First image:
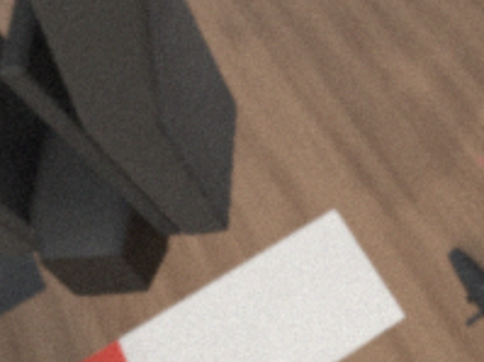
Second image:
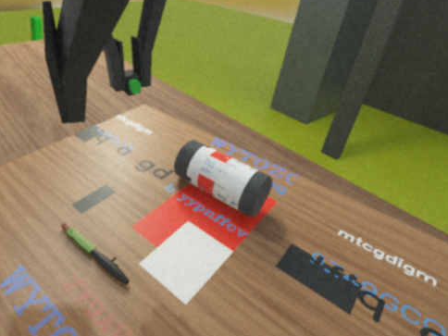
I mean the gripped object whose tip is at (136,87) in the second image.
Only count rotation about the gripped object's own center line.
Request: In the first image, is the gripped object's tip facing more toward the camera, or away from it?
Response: away
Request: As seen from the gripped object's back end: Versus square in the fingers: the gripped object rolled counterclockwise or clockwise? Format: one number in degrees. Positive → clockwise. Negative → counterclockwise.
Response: 6
